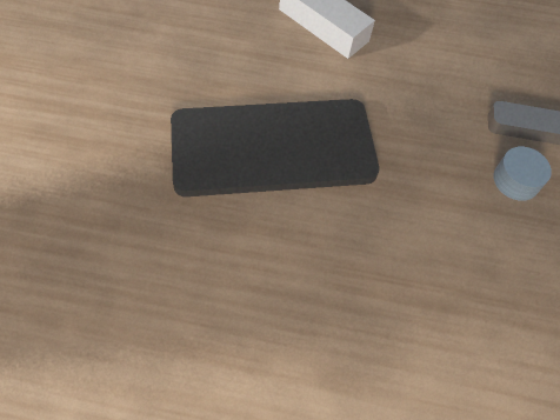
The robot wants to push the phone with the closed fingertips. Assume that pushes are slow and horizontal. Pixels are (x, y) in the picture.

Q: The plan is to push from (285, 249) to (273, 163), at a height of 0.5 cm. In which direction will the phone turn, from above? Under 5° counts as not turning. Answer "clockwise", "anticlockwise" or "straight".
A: straight
